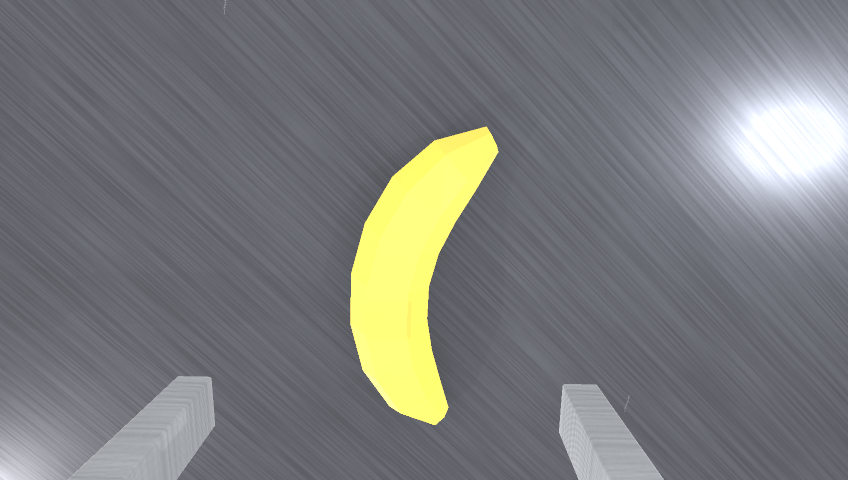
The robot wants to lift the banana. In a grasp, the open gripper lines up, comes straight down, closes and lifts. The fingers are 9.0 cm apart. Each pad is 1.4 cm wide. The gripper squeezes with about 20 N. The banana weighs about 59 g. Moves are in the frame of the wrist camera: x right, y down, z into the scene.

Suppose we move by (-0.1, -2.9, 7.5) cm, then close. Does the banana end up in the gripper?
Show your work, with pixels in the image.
Open fingertips: (284, 273) and (510, 277)
Their height above the table: 1.0 cm
Way in: clear.
The fingers overlap it by 1.7 cm from their tips.
Width at the pads: 3.2 cm
Once gripped, the pads press on it head-on.
Weight: about 59 g
Center of mass: (407, 281), 0.7 cm horizontally from the middle of where it's gripped
The pads can hold that.
Answer: Yes

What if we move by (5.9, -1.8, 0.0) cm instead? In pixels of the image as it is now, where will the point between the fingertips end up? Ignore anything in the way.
(615, 334)

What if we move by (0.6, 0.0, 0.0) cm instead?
(409, 406)

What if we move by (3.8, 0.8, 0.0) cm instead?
(533, 438)
